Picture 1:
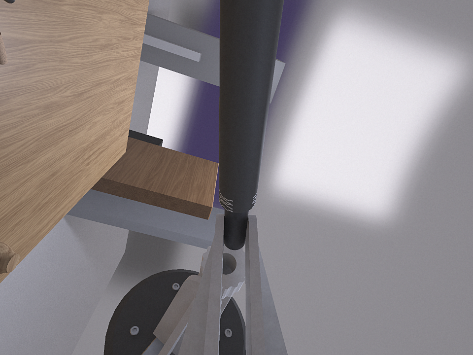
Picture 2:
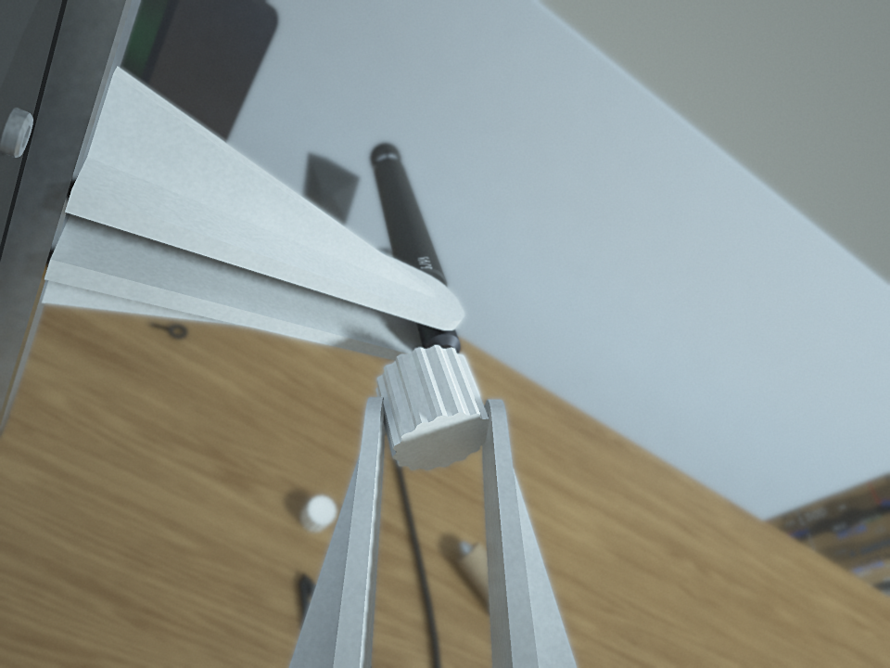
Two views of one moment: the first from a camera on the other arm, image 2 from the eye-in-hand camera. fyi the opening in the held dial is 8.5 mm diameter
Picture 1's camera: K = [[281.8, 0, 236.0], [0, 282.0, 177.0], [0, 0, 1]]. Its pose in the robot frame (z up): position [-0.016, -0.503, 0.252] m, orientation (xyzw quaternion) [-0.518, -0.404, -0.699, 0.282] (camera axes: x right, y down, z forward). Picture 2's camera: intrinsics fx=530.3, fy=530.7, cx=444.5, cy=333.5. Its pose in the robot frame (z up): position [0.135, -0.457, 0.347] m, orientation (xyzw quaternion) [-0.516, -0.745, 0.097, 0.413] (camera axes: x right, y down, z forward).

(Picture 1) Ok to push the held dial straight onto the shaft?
No. Tilt the held dial's back end 6° right and 10° closer to the camera, pivoting on its leading end. Shift the held dial 2.9 mm right and 5.0 mm farther from the camera. Then push it straight on.
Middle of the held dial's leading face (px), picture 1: [225, 263]
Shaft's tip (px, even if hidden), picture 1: [234, 243]
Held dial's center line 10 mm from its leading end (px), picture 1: [223, 271]
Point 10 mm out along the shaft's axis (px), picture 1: [233, 256]
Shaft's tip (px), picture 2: [444, 354]
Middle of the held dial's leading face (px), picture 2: [422, 377]
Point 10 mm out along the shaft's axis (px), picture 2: [453, 386]
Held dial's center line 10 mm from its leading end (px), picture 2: [435, 419]
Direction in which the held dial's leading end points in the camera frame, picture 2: [-0.28, -0.73, 0.63]
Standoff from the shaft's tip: 6.7 mm
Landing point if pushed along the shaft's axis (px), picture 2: [417, 356]
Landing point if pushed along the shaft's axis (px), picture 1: [226, 254]
